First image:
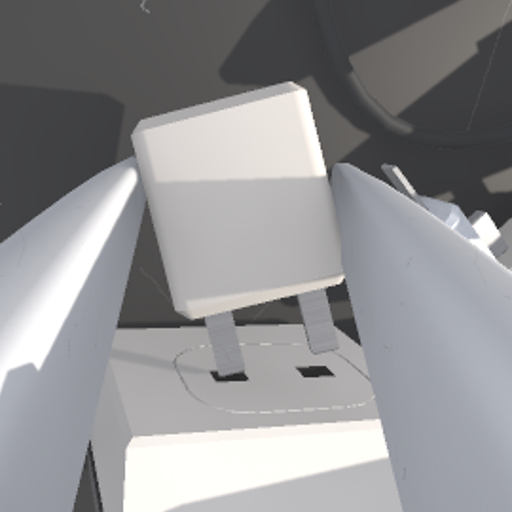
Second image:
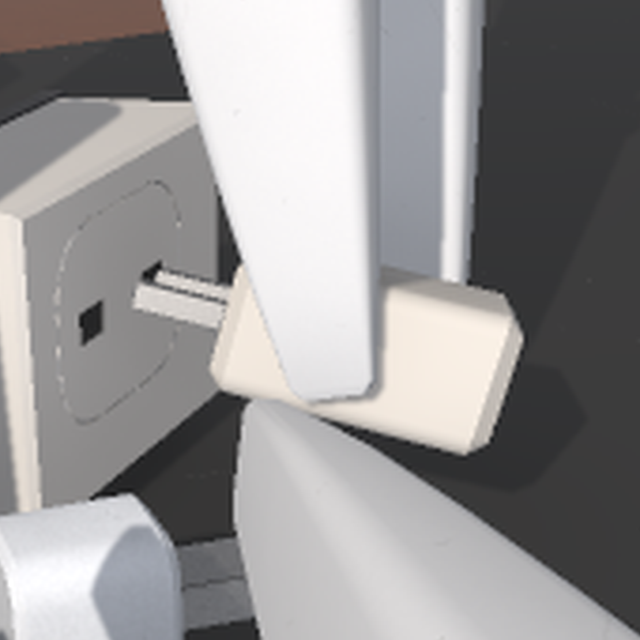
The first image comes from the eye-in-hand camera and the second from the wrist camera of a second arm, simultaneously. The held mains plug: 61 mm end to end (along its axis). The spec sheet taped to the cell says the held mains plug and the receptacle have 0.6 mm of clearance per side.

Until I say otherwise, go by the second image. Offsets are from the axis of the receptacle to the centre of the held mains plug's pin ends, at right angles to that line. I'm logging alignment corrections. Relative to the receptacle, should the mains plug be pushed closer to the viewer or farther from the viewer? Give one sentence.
It should be pushed farther from the viewer.
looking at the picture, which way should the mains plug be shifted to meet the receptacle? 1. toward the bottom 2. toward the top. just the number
1
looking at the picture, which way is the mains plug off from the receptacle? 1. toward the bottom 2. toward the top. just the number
2
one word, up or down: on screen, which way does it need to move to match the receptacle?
down
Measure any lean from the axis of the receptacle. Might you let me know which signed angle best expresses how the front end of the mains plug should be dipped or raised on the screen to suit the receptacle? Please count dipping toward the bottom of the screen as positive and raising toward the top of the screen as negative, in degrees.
+7°
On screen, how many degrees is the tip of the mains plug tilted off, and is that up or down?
7°, up
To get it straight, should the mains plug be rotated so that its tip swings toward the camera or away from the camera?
Away from the camera
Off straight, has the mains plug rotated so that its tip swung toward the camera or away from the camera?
Toward the camera
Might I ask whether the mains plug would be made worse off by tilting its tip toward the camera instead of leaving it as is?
Yes
